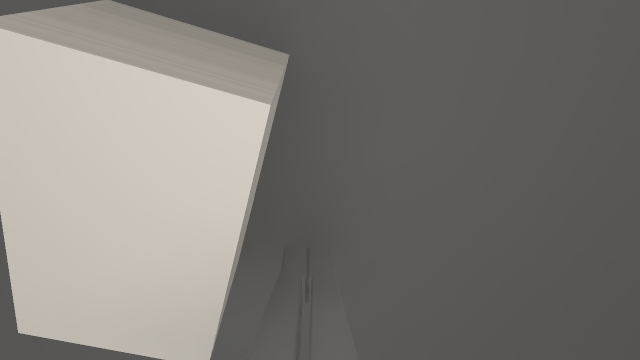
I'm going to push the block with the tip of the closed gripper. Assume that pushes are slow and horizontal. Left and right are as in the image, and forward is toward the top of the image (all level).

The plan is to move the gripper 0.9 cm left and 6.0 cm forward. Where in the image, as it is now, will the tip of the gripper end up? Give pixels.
[272, 84]

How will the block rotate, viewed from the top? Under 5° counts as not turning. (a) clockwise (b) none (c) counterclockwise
c
